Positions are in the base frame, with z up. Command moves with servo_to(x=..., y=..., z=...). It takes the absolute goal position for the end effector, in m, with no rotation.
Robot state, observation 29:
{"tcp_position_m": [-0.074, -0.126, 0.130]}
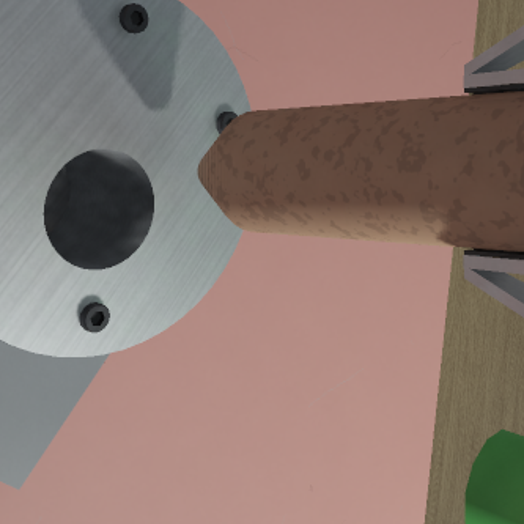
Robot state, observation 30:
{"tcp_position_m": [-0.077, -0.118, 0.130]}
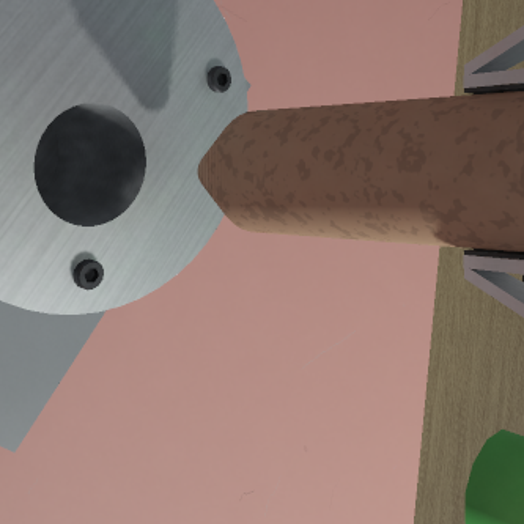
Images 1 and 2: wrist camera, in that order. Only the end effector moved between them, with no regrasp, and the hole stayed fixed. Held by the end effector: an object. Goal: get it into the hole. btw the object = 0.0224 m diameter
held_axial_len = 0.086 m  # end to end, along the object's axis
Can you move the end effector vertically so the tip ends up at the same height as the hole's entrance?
servo_to(x=-0.077, y=-0.118, z=0.118)
